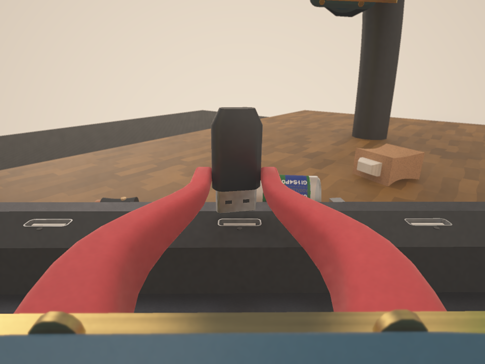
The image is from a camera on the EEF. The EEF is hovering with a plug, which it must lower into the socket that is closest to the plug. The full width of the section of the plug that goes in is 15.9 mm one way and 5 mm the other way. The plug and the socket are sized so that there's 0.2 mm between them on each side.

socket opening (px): (239, 222)
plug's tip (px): (236, 209)
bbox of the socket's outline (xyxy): [218, 219, 260, 225]
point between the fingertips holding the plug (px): (236, 172)
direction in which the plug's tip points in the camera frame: [-0.02, 0.94, 0.34]
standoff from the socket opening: 4 mm
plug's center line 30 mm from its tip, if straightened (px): (235, 135)
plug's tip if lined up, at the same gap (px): (239, 213)
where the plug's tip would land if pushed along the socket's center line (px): (236, 218)
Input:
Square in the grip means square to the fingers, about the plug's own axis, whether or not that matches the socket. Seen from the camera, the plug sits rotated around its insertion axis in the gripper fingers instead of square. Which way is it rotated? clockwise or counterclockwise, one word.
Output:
counterclockwise
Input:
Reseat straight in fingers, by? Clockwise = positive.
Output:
+12°
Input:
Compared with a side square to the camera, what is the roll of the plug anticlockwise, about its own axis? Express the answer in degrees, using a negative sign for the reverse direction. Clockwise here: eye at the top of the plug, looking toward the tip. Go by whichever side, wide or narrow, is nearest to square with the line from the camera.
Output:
12
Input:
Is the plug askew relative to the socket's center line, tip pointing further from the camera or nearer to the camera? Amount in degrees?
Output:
0°
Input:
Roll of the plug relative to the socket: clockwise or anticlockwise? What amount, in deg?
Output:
anticlockwise, 12°
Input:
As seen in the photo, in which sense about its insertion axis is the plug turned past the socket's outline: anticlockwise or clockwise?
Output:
anticlockwise
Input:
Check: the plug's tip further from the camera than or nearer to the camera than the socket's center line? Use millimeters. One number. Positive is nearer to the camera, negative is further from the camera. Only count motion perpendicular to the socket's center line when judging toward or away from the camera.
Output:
-3
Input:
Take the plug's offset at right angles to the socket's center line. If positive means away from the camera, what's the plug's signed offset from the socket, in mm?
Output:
+3 mm
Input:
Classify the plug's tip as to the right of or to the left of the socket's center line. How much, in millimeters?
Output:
left, 1 mm
